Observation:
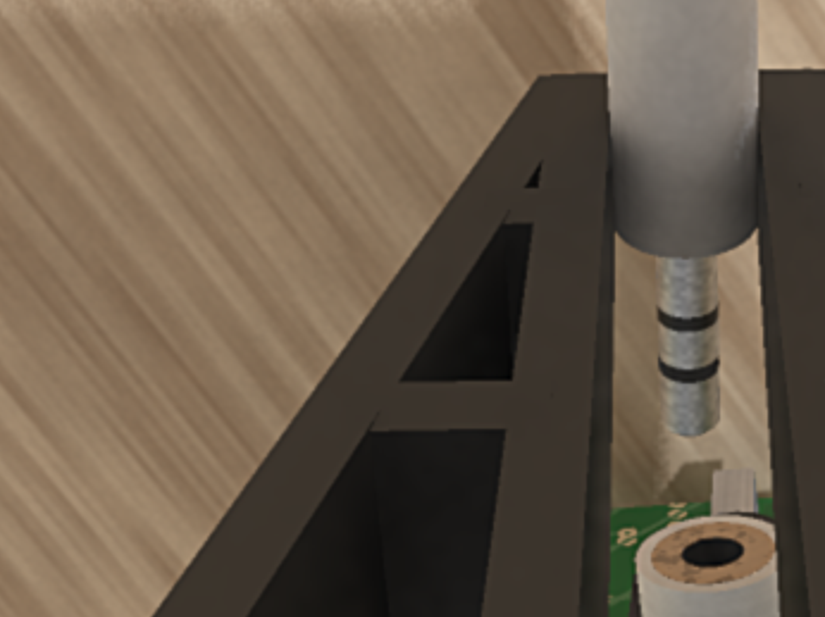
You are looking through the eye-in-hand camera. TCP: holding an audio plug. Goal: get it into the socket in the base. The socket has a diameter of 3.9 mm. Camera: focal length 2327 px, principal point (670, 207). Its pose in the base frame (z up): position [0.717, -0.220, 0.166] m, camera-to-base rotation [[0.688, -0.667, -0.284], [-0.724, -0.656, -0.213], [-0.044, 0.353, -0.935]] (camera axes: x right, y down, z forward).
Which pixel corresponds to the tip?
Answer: (690, 424)
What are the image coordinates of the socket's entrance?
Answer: (712, 552)
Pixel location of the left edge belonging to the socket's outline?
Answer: (680, 556)
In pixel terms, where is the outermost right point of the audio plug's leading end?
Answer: (710, 423)
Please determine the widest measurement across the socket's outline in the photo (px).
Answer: 64
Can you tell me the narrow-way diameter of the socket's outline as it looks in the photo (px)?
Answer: 31
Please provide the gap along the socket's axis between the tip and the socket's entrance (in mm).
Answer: 9.1
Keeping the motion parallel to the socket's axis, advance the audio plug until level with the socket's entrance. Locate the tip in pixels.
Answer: (704, 561)
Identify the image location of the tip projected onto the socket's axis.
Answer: (698, 417)
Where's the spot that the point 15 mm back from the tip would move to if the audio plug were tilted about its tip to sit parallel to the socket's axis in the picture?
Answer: (664, 186)
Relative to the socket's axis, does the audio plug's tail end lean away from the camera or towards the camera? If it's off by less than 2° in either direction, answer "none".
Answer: towards
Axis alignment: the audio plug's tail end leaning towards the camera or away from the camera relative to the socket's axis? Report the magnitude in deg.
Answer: 10° towards
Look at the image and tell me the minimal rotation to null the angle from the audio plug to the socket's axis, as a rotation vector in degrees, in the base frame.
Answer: [-8, 7, 5]
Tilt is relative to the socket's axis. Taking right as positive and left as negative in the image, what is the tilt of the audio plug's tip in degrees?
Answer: -4°
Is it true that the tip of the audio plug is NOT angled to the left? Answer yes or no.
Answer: no
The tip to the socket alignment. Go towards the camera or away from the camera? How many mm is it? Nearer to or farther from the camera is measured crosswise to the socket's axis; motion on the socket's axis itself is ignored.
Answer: 0.9 mm away
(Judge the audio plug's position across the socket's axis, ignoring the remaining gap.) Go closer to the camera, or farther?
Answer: Farther.
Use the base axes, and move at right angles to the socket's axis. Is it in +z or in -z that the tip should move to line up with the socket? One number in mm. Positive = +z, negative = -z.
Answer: -1.0
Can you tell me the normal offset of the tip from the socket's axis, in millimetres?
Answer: 1.1
